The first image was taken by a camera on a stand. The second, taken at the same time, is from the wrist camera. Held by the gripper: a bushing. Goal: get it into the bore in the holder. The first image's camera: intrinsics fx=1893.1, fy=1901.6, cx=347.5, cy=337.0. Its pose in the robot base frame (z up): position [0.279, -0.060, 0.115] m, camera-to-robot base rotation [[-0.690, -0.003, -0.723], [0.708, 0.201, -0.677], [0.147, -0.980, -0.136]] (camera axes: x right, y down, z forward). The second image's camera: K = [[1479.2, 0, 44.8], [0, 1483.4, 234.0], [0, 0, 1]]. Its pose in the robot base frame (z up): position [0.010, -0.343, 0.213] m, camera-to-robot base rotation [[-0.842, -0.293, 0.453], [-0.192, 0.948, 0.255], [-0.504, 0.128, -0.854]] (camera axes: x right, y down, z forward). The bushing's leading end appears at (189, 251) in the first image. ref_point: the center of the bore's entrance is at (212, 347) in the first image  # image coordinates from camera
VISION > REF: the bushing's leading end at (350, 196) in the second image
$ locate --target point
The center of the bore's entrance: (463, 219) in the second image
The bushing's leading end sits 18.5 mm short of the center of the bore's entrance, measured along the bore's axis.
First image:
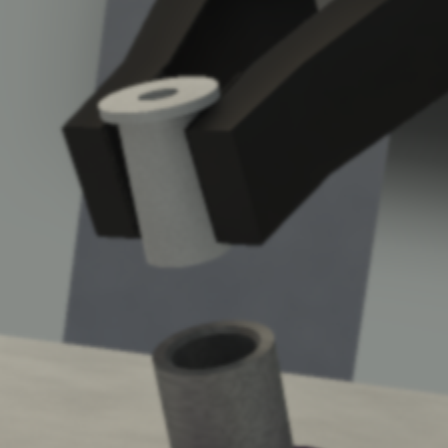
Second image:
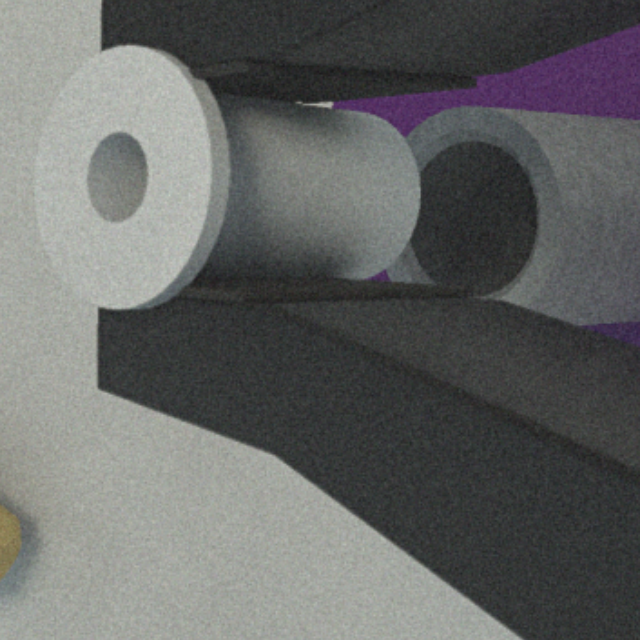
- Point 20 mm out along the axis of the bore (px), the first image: (193, 247)
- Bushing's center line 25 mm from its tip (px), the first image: (163, 119)
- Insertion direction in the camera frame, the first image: [0.14, 0.90, 0.42]
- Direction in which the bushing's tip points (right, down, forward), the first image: [0.16, 0.92, 0.37]
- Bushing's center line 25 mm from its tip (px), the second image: (157, 180)
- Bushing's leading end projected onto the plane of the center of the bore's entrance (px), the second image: (474, 199)
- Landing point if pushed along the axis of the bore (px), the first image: (207, 343)

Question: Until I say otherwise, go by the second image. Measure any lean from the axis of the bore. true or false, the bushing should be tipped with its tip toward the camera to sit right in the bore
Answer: true

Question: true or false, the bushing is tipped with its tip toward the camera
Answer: false

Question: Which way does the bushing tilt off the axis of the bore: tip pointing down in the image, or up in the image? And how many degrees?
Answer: Down, 2°

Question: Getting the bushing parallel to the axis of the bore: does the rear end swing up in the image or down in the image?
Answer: Down

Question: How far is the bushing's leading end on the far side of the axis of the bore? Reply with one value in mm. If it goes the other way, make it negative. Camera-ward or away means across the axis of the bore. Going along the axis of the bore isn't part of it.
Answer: -1
